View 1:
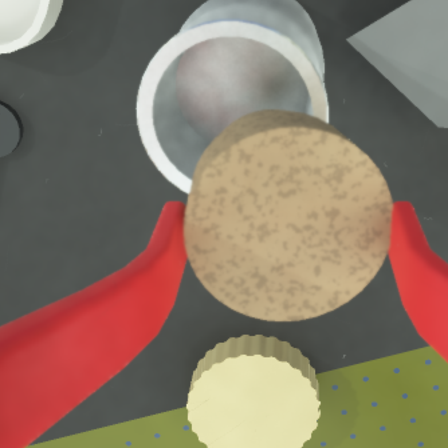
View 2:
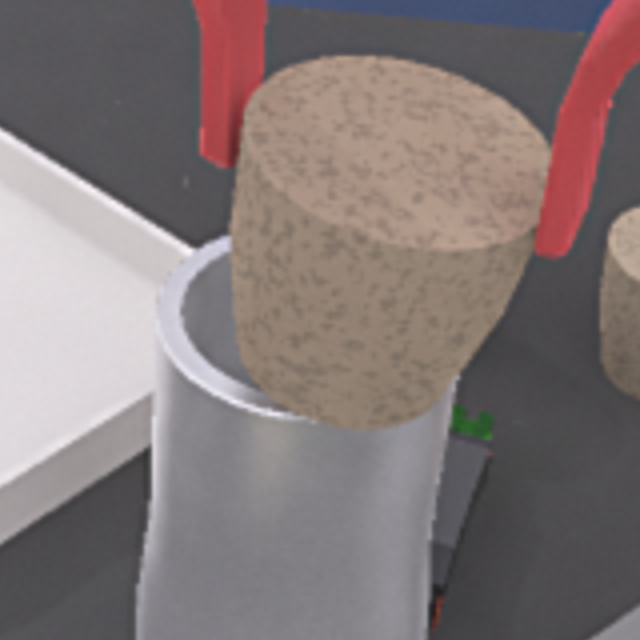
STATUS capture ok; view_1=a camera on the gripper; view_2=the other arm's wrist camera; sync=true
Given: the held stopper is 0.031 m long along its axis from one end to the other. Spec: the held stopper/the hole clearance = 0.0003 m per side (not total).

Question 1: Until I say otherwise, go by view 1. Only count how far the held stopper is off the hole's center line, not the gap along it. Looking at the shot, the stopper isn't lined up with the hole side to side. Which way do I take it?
Left
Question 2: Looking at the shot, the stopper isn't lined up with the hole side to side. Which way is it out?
Right
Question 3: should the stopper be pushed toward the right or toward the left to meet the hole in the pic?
toward the left
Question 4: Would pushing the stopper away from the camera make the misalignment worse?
Yes
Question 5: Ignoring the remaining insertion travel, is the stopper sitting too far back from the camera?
Yes.
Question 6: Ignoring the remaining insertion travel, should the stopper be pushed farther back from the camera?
No.
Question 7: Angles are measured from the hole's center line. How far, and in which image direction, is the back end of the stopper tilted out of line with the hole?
7° to the right
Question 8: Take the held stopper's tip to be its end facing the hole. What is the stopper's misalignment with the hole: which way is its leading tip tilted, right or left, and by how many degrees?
Left, 7 degrees
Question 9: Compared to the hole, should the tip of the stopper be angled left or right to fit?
Right.
